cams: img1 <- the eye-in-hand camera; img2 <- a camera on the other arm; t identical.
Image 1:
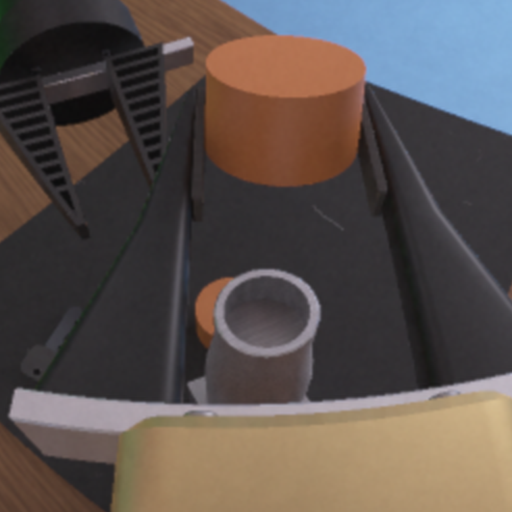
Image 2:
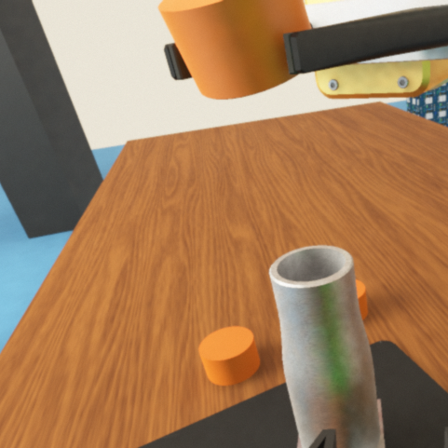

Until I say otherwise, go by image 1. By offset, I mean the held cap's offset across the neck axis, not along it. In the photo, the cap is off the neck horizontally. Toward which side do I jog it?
The right side
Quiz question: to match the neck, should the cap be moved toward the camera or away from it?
Toward it
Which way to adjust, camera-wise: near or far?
Near.
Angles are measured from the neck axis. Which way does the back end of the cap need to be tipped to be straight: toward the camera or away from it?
The back end needs to be tipped toward the camera.
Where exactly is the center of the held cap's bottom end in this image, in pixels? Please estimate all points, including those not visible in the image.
(280, 145)
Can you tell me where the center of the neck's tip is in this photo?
(267, 310)
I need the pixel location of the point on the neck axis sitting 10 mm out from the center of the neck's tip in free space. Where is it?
(268, 296)
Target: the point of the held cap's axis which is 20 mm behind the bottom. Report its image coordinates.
(285, 72)
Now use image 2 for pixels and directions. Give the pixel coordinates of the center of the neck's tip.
(311, 263)
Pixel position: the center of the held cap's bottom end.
(258, 68)
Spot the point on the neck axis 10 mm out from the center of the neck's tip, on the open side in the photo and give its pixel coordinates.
(307, 241)
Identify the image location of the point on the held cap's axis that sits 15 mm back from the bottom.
(237, 14)
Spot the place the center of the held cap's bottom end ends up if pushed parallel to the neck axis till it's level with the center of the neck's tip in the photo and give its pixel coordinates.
(298, 276)
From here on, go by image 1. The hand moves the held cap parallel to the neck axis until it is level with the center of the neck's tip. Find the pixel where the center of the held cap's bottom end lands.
(265, 285)
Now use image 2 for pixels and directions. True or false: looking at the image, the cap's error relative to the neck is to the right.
False
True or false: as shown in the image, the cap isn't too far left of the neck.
False
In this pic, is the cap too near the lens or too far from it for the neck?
Too near
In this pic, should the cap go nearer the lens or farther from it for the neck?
Farther
